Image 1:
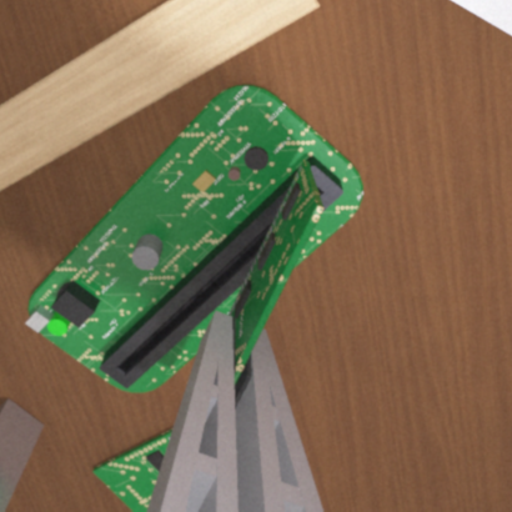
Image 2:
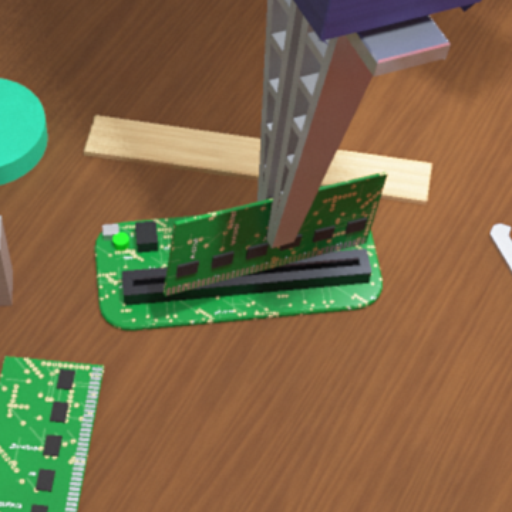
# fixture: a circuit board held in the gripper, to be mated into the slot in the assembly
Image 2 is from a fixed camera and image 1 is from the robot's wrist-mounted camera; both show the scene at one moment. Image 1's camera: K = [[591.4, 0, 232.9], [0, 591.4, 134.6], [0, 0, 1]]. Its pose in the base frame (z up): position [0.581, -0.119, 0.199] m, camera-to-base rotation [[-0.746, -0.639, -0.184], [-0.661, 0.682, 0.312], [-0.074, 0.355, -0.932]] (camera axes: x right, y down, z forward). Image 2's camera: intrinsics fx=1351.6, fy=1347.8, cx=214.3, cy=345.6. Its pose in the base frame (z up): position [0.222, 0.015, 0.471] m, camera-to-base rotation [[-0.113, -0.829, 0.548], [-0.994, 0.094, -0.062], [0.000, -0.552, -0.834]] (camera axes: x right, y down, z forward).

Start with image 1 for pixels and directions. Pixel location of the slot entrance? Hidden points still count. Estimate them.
(211, 287)
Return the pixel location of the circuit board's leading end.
(238, 298)
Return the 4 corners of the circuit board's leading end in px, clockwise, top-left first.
(300, 166), (305, 168), (183, 418), (178, 415)
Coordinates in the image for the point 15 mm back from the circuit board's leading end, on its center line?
(236, 327)
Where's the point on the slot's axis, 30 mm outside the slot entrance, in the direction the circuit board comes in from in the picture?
(198, 361)
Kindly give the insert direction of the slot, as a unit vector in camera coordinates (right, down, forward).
[0.07, -0.35, 0.93]
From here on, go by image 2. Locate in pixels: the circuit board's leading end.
(267, 267)
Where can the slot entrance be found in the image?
(246, 271)
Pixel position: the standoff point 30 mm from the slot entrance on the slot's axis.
(248, 222)
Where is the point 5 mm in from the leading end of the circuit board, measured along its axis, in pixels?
(270, 258)
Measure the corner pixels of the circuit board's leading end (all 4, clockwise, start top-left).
(168, 291), (359, 241), (361, 244), (170, 294)
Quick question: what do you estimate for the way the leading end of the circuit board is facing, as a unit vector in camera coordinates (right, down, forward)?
[-0.13, 0.63, 0.77]
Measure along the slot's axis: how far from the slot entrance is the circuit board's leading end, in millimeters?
7.8 mm
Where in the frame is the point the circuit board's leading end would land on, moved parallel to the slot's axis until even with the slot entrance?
(267, 279)
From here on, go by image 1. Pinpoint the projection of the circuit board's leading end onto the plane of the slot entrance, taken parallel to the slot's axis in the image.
(240, 281)
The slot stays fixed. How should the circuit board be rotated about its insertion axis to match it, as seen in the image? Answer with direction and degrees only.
clockwise 18 degrees
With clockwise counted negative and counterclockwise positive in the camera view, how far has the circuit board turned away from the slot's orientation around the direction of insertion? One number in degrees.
+18°
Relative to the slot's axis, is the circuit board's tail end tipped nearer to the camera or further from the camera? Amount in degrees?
9° nearer
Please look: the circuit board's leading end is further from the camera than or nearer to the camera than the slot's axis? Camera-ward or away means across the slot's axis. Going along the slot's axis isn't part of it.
Nearer
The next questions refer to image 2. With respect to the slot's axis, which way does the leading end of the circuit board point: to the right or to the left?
Left
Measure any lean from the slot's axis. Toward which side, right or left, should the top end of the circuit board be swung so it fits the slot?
left
